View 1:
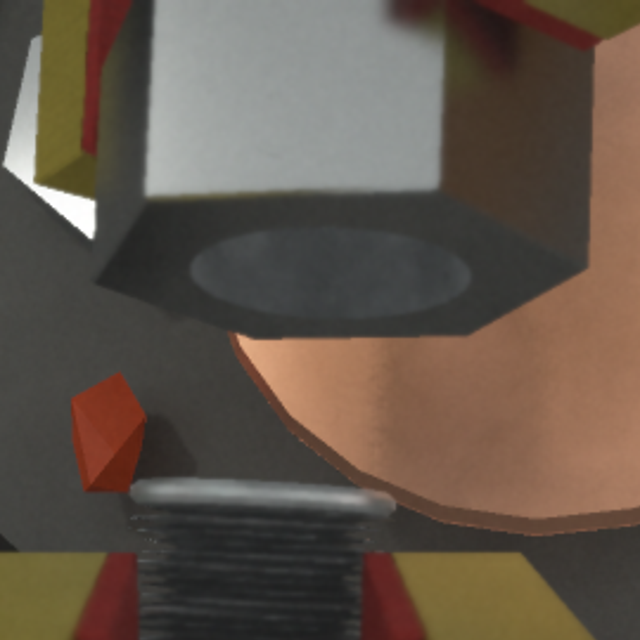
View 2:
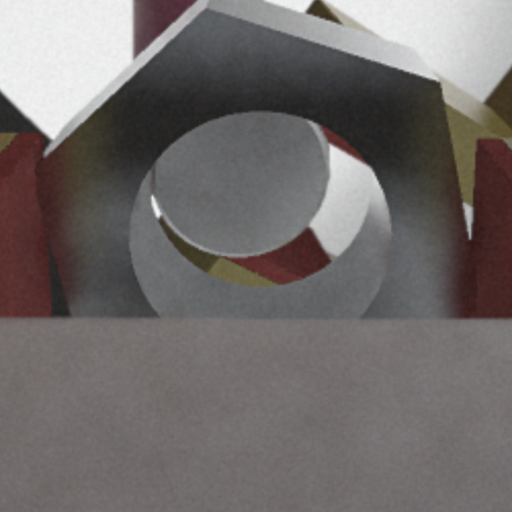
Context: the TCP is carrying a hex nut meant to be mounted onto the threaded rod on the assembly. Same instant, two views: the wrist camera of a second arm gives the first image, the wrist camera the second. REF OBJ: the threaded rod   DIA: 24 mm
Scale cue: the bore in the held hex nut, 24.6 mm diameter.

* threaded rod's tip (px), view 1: (263, 488)
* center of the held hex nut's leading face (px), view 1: (329, 277)
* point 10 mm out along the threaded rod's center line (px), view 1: (269, 372)
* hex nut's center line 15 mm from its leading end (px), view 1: (336, 113)
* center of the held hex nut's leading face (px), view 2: (261, 182)
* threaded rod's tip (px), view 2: (241, 175)
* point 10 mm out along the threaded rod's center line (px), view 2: (248, 201)
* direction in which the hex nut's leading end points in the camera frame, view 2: [-0.04, -0.27, 0.96]
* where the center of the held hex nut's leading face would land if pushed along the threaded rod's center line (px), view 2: (246, 133)
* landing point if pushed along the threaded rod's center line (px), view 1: (317, 492)
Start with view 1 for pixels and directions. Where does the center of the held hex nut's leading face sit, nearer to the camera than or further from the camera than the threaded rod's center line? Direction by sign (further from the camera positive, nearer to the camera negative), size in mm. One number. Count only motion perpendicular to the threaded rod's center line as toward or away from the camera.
2.7
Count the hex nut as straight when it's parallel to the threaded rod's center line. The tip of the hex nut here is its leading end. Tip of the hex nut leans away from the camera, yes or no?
No
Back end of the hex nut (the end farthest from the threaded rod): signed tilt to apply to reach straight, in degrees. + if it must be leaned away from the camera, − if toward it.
-6.9°
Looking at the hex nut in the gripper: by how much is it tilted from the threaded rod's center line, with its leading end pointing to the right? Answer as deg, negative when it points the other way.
0.7
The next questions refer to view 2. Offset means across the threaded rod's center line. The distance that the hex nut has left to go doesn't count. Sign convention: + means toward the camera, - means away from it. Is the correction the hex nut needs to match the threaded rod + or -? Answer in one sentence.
The correction is -.
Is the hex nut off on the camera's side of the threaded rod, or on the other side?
the camera's side
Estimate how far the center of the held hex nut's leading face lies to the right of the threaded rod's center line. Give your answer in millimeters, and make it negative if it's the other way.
2.0
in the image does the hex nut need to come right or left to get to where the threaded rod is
left
